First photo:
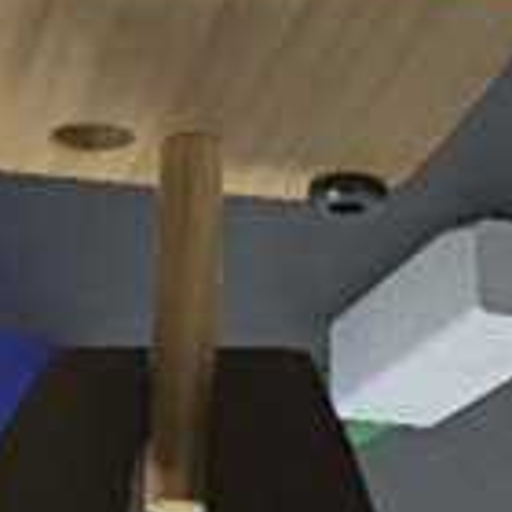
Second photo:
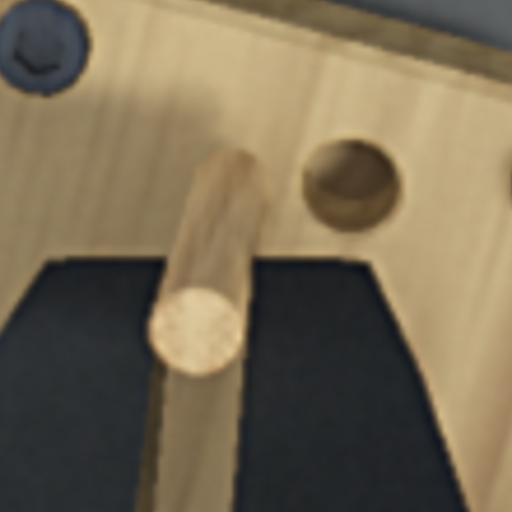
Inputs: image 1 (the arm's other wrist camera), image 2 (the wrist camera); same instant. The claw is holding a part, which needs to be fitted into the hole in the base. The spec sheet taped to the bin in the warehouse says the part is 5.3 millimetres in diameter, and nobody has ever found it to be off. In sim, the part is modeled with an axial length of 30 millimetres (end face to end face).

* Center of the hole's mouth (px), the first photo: (93, 140)
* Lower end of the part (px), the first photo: (191, 143)
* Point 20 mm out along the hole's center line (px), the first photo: (82, 376)
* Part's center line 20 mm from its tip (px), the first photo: (184, 380)
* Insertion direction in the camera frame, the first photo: [0.01, -0.94, 0.33]
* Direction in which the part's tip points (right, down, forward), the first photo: [0.01, -0.94, 0.33]
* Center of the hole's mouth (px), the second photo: (350, 188)
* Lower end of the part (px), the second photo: (233, 184)
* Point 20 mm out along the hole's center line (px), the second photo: (341, 281)
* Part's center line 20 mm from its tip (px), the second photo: (210, 275)
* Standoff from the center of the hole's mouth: 0 mm
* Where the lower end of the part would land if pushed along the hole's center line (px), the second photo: (233, 183)
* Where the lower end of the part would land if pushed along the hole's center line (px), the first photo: (191, 141)
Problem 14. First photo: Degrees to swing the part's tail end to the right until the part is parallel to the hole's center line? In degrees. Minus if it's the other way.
0
